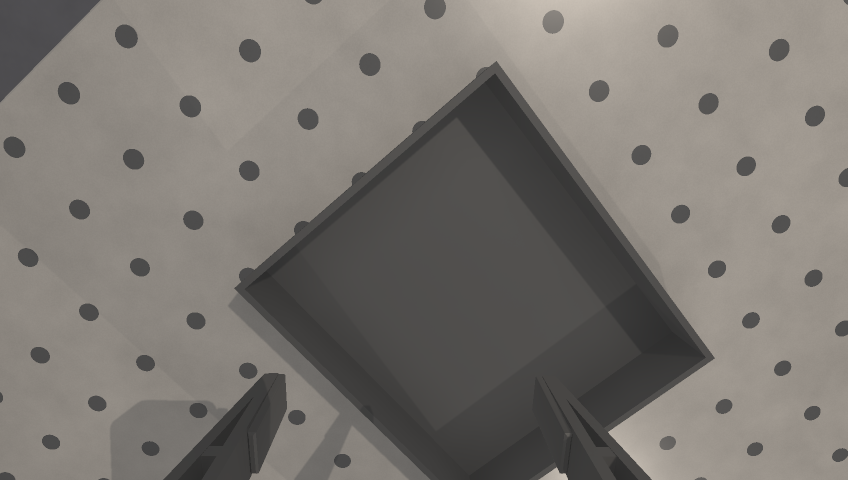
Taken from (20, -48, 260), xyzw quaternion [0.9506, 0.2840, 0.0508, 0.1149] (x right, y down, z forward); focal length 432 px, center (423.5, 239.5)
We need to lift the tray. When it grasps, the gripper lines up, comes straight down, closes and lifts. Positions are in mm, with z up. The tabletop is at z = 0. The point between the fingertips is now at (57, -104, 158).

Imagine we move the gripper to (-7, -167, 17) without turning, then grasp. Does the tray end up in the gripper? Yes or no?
Yes
